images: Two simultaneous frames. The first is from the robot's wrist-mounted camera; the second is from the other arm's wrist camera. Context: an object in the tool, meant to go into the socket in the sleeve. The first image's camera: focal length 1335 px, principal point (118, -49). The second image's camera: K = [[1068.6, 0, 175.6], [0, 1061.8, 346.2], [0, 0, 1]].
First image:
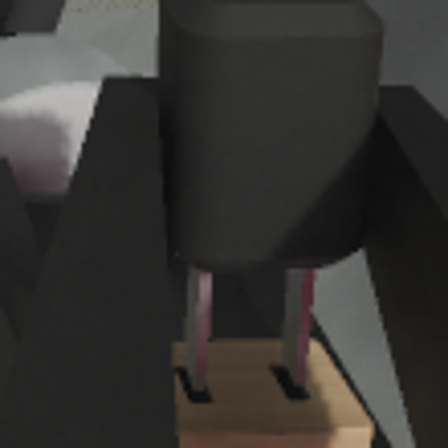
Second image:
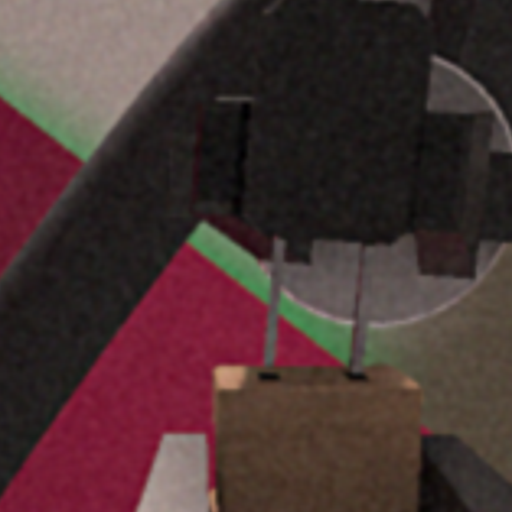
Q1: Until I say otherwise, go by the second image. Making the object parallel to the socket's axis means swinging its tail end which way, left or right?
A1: left

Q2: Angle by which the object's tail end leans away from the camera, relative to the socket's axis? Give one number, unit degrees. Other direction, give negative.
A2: 0.8

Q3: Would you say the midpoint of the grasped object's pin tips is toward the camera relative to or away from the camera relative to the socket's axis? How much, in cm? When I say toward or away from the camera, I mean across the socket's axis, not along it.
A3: 0.0 cm

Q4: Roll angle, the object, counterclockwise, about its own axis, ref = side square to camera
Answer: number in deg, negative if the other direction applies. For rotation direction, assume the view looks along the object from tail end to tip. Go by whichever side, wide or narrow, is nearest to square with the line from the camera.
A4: 3.1

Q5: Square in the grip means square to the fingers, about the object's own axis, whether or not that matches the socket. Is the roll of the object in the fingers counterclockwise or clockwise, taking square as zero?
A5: counterclockwise

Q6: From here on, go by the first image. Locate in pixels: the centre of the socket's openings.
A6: (242, 383)

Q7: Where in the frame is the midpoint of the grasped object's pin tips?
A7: (244, 375)

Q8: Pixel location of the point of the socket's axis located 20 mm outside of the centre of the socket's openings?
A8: (264, 239)

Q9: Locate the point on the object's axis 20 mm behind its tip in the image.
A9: (253, 231)

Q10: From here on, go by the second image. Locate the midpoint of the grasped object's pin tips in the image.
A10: (311, 367)

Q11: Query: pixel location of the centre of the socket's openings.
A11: (312, 376)

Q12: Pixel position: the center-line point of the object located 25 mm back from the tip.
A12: (328, 197)

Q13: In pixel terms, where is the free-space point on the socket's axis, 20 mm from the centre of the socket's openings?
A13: (313, 240)

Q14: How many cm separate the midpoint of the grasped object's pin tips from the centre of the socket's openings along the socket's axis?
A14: 0.1 cm

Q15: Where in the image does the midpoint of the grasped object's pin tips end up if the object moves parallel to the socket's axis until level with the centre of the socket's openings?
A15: (311, 376)

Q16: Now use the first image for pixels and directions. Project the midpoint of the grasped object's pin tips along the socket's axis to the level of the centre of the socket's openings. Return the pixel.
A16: (242, 383)

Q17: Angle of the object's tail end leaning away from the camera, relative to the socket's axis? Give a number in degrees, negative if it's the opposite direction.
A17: -2.1

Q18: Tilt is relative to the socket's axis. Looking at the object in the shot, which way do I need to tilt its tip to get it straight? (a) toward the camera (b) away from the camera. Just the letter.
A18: a
